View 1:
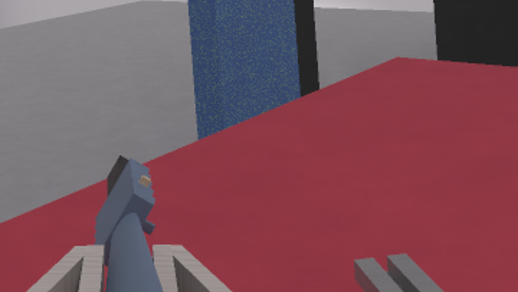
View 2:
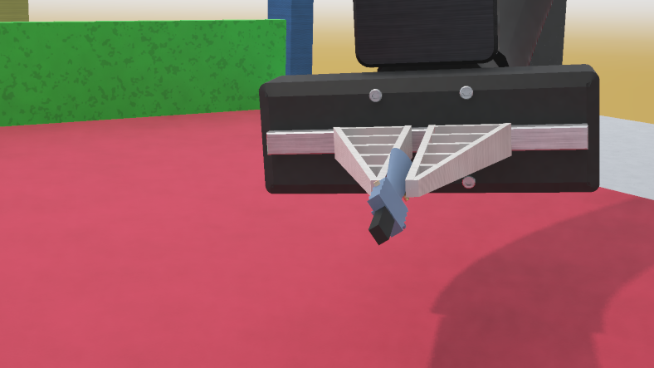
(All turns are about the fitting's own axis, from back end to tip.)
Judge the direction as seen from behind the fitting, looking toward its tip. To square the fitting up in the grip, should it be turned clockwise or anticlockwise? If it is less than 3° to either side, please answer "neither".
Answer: anticlockwise
